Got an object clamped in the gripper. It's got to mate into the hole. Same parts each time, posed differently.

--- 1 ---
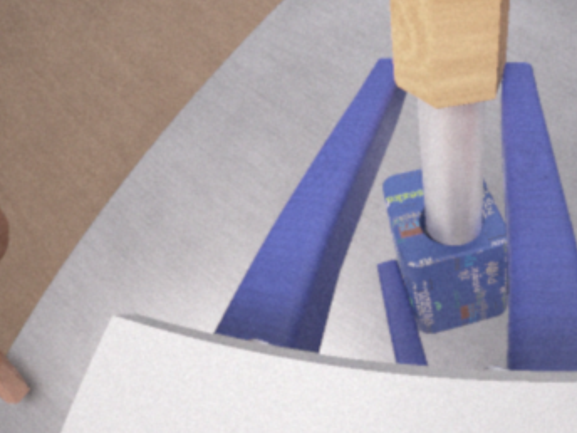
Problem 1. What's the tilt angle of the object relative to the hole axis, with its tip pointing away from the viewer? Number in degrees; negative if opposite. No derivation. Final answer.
-0.3
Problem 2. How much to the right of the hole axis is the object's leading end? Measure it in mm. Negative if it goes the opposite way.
1
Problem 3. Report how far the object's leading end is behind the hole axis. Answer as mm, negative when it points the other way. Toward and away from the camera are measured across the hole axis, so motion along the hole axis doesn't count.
-5
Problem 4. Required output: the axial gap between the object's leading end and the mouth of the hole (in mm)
1 mm

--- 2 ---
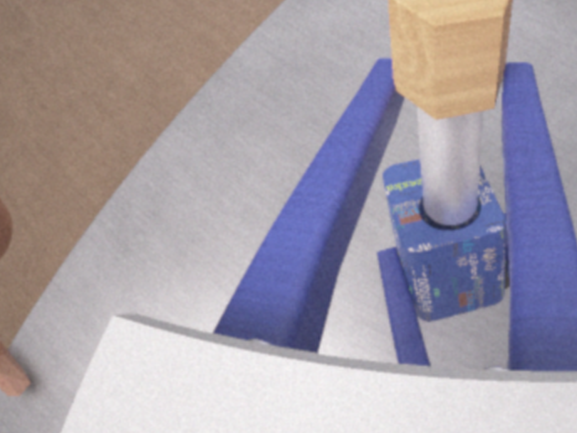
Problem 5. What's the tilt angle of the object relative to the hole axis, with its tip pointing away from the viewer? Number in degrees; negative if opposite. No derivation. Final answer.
10.4
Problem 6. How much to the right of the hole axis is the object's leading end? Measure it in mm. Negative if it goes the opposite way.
0
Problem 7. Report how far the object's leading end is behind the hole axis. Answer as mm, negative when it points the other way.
-1
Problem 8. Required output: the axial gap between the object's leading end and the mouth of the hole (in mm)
2 mm

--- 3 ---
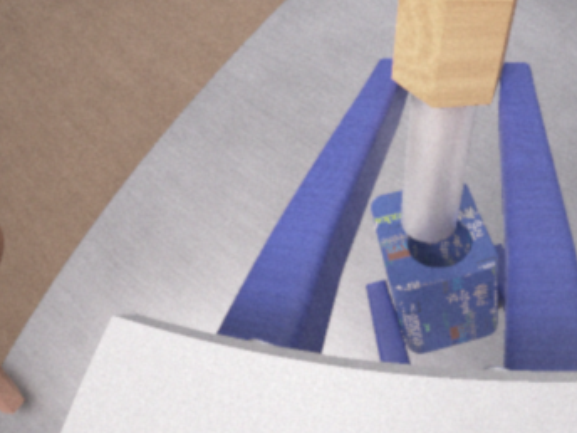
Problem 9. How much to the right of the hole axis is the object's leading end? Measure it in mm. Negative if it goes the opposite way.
-3
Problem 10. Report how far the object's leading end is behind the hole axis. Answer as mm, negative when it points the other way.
4
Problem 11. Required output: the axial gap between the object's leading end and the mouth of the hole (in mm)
6 mm

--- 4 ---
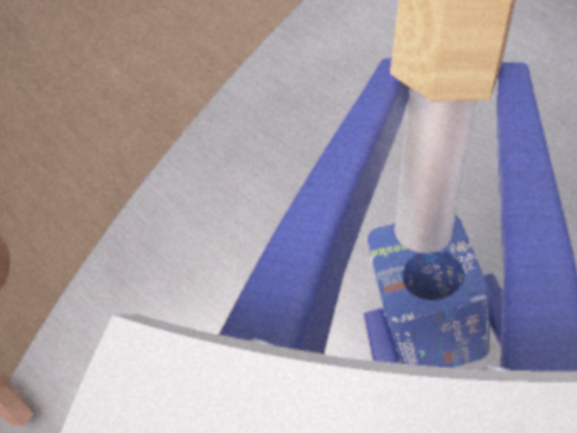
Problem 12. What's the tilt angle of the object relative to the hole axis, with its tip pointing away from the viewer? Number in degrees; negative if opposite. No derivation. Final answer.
-3.3
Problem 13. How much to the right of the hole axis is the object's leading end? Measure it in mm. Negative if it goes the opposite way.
-2
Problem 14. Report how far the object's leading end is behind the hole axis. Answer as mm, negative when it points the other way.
1
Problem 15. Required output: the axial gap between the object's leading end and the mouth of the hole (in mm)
23 mm

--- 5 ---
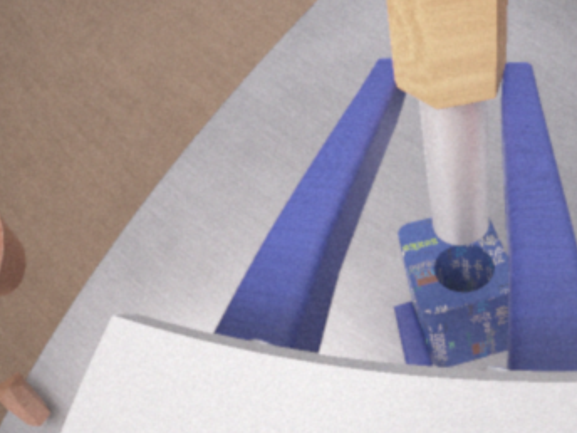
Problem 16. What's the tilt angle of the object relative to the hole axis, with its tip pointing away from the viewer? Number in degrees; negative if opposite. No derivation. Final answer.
0.0
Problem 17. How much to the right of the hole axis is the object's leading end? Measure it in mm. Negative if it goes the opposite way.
0
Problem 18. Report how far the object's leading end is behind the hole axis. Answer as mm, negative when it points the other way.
0
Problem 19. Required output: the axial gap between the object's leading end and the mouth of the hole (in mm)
26 mm

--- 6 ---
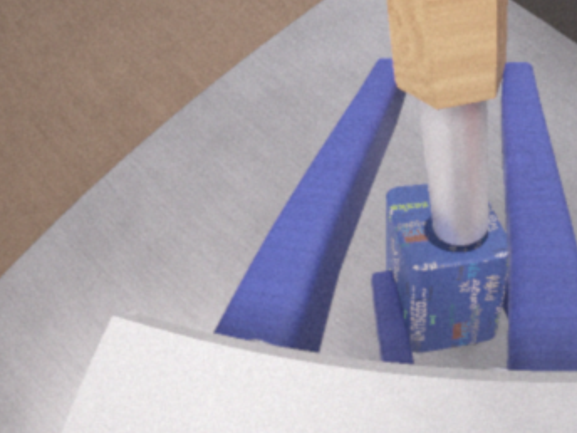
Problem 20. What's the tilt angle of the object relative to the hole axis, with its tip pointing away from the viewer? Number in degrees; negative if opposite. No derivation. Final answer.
9.2
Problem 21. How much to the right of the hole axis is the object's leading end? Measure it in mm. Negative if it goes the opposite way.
2
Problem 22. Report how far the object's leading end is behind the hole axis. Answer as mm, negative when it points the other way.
-2
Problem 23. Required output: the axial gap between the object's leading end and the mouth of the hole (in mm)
4 mm

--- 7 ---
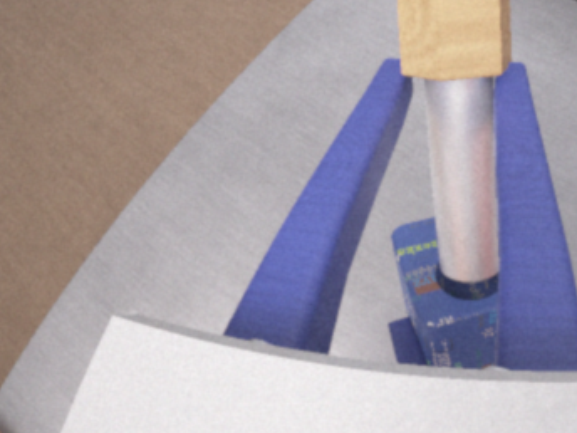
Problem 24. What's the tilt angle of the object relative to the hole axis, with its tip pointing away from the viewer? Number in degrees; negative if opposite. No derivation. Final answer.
-18.5
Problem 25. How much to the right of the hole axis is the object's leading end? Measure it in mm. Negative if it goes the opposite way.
0
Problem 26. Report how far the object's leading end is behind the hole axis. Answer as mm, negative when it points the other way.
-3
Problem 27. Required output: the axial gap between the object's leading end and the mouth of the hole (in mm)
4 mm

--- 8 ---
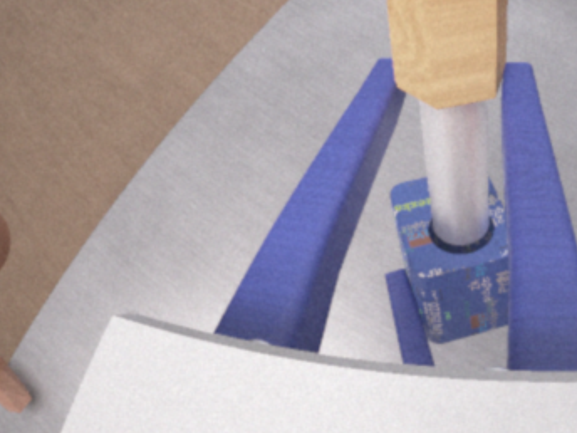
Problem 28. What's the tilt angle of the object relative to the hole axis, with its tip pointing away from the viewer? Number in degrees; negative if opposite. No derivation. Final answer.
0.0
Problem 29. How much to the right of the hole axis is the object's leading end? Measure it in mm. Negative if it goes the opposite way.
0
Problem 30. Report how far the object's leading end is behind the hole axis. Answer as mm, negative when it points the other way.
1
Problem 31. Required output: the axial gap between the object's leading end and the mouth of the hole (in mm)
0 mm
